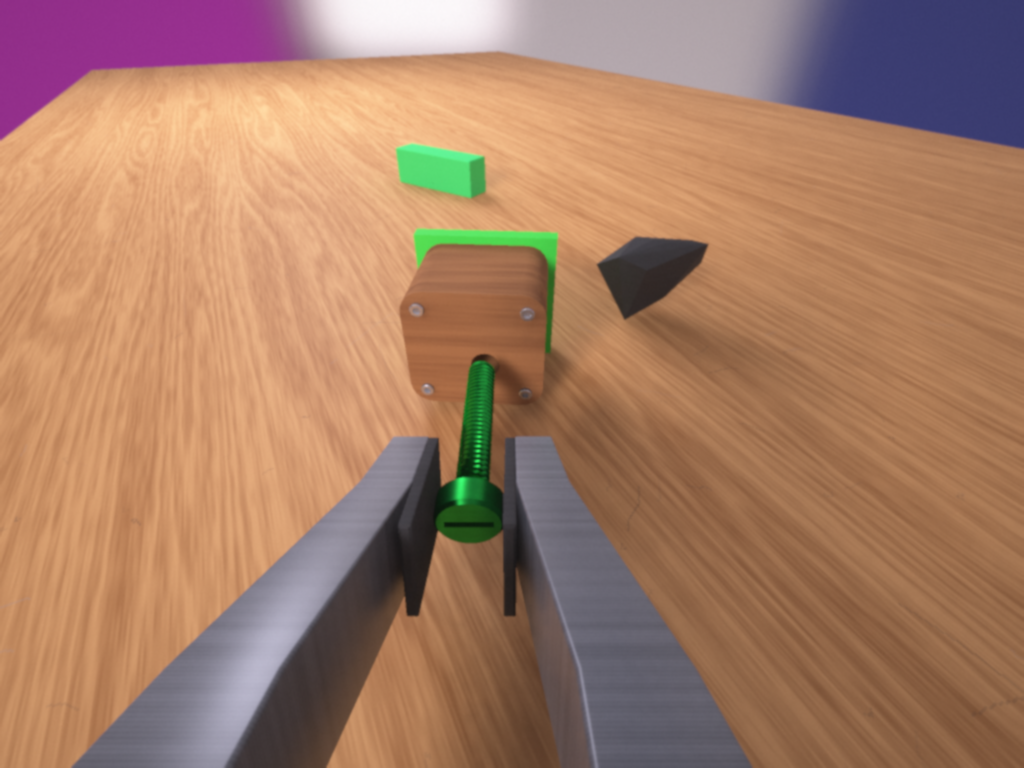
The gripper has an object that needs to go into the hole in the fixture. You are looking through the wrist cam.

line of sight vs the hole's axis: 37°
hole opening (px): [485, 365]
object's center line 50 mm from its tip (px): [470, 511]
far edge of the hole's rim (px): [483, 376]
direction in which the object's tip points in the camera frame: [0.00, -0.62, 0.78]
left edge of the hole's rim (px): [471, 362]
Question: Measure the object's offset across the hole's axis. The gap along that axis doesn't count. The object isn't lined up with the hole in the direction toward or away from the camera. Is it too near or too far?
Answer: Too near
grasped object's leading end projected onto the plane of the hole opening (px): [485, 354]
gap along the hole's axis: 8 mm
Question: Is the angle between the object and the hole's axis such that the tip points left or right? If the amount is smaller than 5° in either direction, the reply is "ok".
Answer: ok
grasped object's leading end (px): [481, 371]
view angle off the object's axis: 37°
